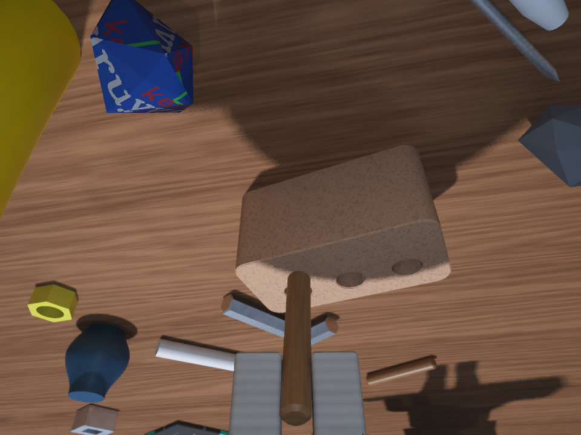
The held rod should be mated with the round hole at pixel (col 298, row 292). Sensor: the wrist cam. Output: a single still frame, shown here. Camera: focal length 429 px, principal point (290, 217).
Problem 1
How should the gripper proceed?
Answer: Swing the held rod's rear end 19° farther from the camera, pivoting on its tip. Move the held rod 13.2 mm farther from the camera. Then guide it straight in.
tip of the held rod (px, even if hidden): (299, 277)
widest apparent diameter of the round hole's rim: 28 px
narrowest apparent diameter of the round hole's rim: 14 px
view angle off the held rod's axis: 39°
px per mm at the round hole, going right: 3.3
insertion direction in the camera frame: [0.00, -0.76, 0.65]
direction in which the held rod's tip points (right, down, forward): [0.03, -0.51, 0.86]
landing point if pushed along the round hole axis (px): (298, 267)
